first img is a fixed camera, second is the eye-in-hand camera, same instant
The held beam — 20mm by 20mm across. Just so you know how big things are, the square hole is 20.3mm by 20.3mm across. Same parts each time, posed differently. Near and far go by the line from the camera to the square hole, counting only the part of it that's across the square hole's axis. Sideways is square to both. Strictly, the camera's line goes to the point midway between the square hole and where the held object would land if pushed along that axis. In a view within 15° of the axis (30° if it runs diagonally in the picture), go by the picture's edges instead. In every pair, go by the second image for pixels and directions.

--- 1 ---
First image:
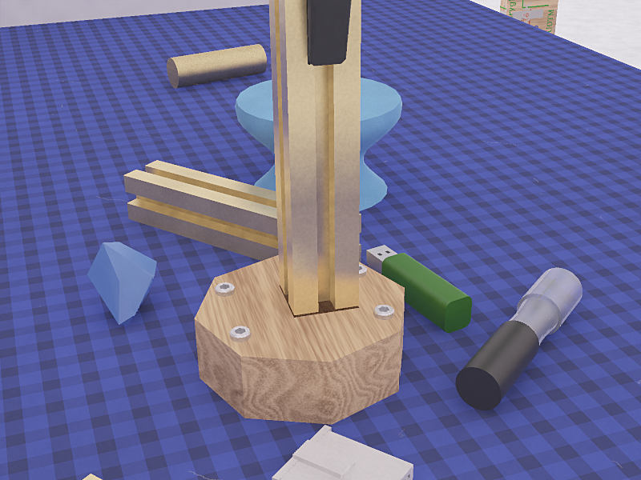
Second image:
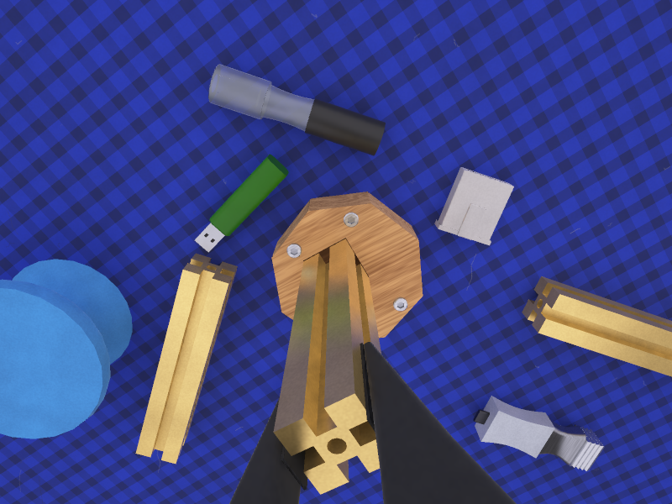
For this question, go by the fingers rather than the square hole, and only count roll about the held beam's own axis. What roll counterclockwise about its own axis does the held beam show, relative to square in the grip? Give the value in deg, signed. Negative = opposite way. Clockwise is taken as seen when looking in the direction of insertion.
0
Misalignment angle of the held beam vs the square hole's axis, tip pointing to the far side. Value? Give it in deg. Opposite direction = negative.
0
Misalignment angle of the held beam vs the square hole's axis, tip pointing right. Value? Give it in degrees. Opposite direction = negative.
0
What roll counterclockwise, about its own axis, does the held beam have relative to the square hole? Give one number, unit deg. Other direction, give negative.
0
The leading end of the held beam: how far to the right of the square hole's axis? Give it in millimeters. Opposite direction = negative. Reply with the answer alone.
0
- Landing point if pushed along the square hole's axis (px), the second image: (336, 269)
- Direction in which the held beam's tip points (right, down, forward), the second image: [0.00, -0.34, 0.94]

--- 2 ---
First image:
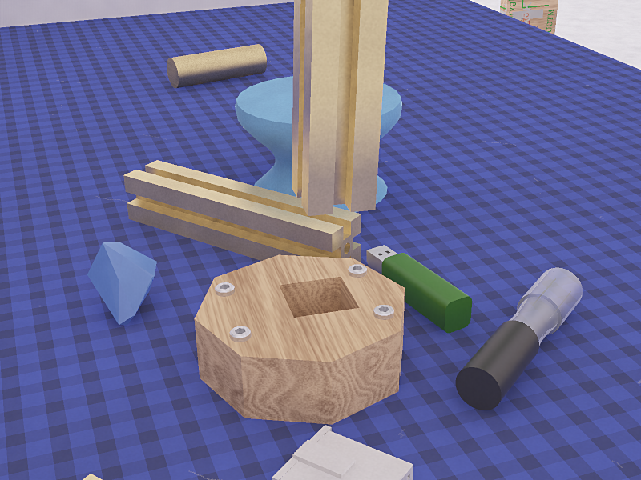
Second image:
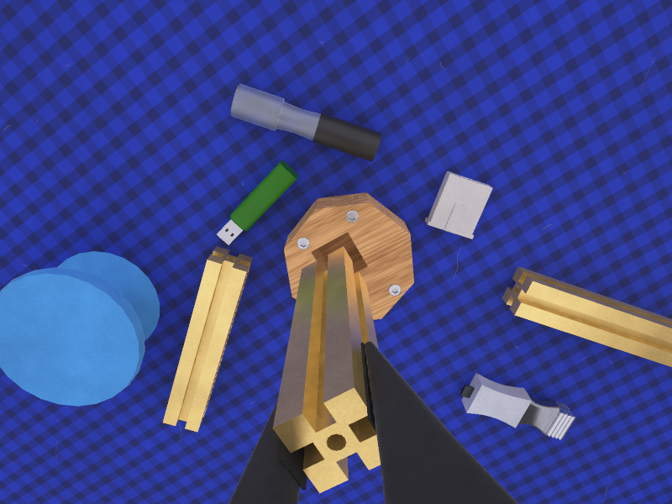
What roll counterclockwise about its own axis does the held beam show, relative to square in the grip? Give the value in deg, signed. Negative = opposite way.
0
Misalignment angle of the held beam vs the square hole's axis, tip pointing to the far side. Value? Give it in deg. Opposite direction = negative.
+2
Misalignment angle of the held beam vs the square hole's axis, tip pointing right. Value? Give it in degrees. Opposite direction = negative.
0
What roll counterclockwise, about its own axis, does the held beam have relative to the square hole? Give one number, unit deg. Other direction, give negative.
0
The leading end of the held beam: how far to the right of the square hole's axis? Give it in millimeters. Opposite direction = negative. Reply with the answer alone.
-2
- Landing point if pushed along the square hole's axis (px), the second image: (334, 251)
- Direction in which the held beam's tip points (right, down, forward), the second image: [-0.01, -0.30, 0.95]

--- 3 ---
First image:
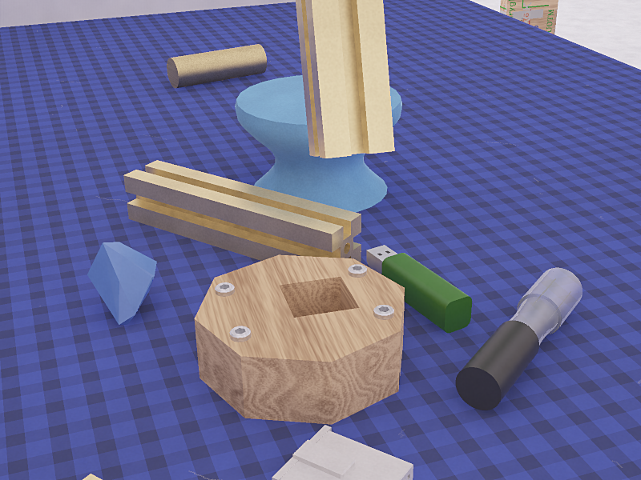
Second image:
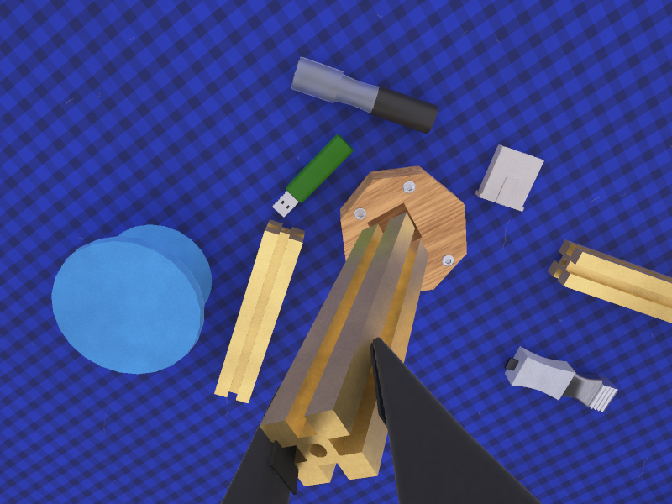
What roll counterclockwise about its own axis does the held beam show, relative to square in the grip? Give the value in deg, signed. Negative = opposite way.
-1
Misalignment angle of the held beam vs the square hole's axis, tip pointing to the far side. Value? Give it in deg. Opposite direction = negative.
-3
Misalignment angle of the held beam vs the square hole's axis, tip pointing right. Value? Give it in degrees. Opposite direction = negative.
+18
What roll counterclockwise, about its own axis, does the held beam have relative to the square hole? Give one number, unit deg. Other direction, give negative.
-1
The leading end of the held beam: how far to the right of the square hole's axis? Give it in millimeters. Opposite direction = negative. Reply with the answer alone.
-2
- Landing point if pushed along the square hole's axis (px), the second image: (384, 212)
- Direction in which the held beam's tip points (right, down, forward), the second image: [0.27, -0.47, 0.84]

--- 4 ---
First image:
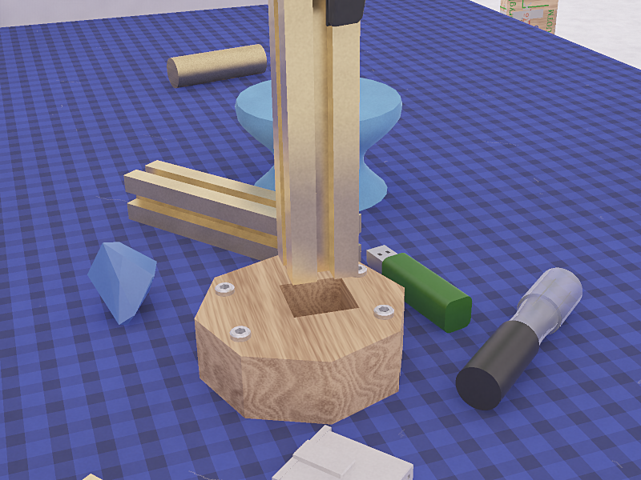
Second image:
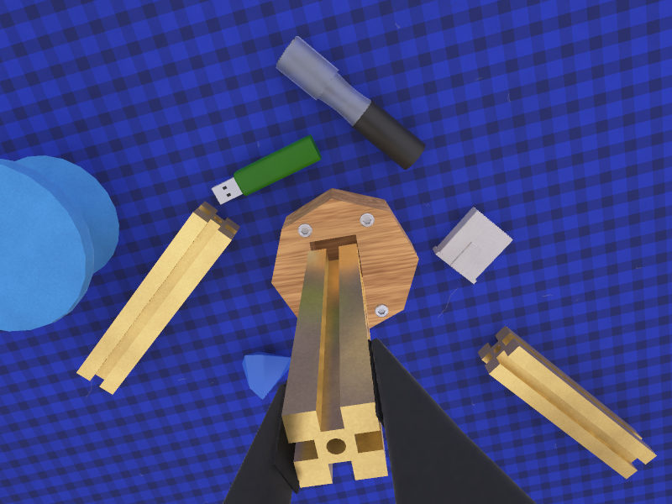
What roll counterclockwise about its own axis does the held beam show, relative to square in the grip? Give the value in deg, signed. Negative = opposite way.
-20
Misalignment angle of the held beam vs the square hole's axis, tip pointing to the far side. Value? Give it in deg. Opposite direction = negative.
0
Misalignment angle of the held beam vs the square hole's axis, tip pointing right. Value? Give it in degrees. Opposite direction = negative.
0
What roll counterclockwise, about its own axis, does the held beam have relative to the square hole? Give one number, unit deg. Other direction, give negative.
0
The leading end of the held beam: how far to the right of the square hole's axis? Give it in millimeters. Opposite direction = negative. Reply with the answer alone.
0
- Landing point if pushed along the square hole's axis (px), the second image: (336, 260)
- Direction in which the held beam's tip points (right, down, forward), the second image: [0.00, -0.34, 0.94]

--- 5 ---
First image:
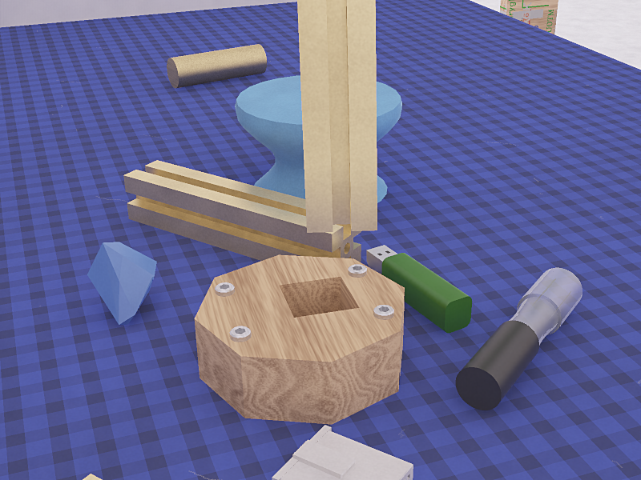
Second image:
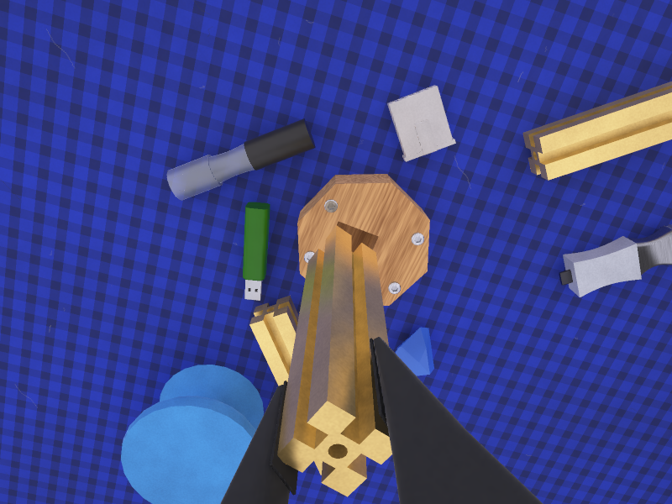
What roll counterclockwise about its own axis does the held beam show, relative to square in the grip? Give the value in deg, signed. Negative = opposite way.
+24
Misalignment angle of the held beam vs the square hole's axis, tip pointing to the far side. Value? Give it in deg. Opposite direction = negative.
-4
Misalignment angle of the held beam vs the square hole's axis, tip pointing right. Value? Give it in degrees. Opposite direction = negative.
+2
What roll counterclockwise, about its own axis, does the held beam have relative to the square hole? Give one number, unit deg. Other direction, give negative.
-14
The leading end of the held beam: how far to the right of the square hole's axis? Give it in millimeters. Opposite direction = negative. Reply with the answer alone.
-4
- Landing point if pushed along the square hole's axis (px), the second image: (340, 236)
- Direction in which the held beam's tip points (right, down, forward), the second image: [0.02, -0.40, 0.91]
